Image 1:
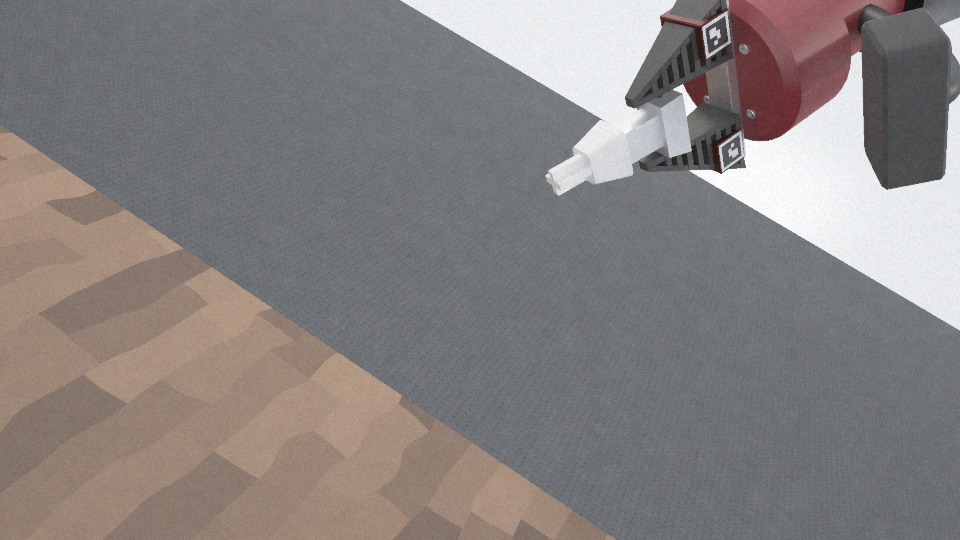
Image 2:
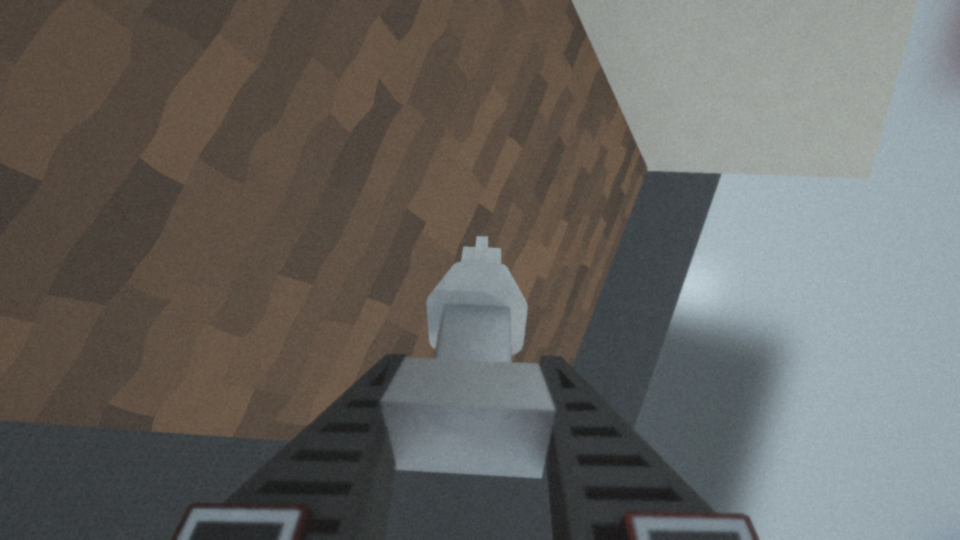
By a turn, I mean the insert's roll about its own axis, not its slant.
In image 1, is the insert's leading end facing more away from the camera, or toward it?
Toward
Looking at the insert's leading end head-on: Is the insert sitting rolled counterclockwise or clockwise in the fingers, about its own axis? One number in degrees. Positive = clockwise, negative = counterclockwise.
-1
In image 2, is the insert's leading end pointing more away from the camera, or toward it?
Away
